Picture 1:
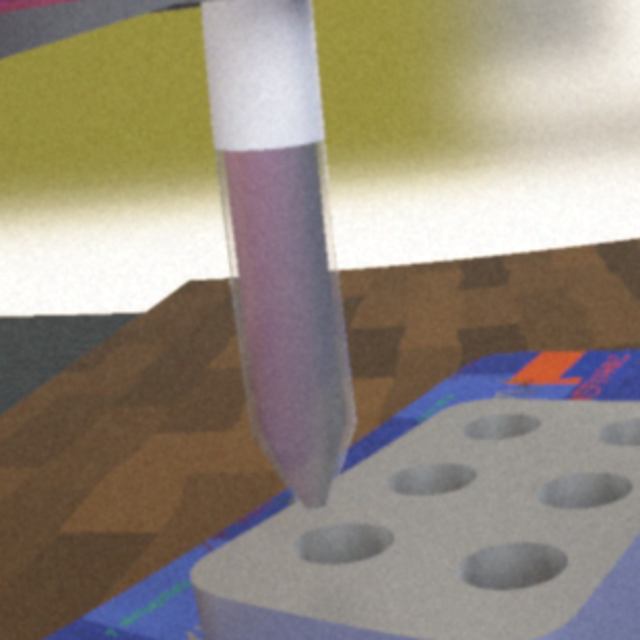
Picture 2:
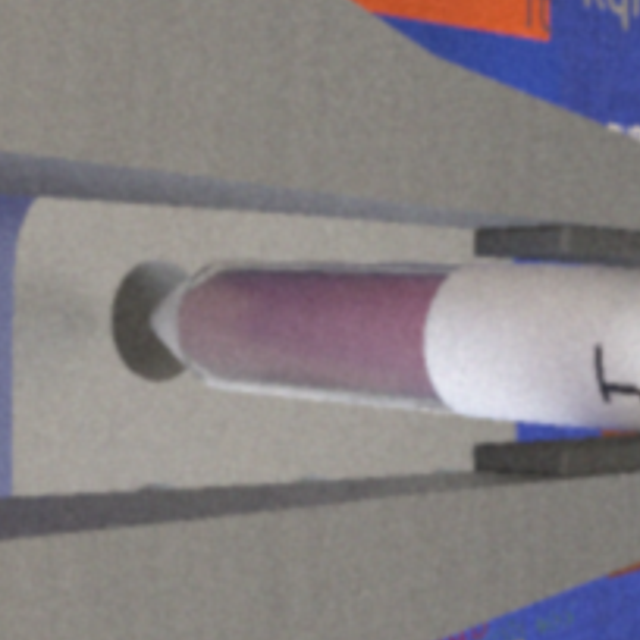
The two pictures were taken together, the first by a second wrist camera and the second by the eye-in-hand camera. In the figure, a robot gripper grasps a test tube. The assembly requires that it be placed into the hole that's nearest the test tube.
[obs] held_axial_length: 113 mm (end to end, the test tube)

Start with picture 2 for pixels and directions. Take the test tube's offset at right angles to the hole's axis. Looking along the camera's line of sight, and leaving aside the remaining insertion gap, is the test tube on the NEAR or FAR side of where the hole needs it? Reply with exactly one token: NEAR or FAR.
NEAR
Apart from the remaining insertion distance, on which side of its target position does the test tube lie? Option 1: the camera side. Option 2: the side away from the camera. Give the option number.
1
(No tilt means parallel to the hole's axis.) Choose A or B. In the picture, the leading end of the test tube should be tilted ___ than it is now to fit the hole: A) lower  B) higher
A
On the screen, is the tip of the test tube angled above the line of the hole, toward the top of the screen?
Yes
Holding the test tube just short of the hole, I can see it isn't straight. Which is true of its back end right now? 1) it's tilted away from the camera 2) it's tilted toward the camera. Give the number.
2
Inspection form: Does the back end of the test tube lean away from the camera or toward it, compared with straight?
The back end leans 3° toward the camera.
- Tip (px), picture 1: (315, 508)
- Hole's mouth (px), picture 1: (343, 542)
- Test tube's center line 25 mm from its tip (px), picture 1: (294, 354)
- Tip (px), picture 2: (163, 319)
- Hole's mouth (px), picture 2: (158, 320)
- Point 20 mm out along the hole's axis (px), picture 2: (256, 319)
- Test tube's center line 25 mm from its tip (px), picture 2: (286, 327)
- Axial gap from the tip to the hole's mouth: 0.8 cm
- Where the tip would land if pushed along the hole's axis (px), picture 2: (124, 320)
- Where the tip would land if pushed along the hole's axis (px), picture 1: (323, 557)
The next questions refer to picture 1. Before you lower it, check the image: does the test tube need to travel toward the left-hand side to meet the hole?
No
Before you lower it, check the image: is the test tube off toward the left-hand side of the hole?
Yes
